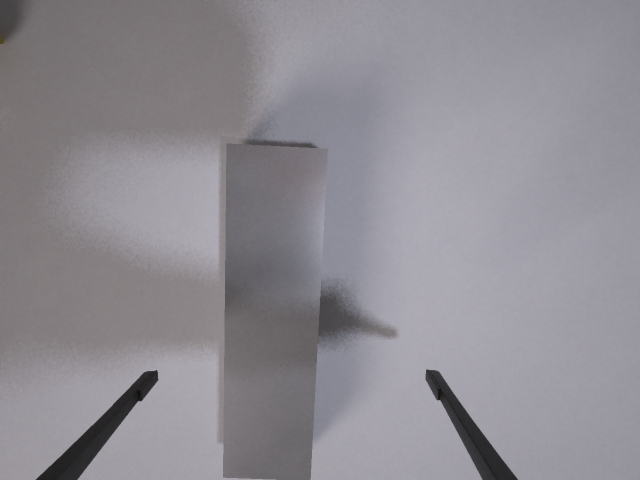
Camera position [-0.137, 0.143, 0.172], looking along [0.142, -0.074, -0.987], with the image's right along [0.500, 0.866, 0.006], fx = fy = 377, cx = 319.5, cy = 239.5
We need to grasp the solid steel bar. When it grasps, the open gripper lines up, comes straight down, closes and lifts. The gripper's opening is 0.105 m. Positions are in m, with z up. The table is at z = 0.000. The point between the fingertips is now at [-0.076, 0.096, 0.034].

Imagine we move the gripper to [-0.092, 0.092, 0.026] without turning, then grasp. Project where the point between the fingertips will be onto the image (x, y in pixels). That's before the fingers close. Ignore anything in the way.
[263, 339]

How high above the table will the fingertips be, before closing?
0.026 m

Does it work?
No
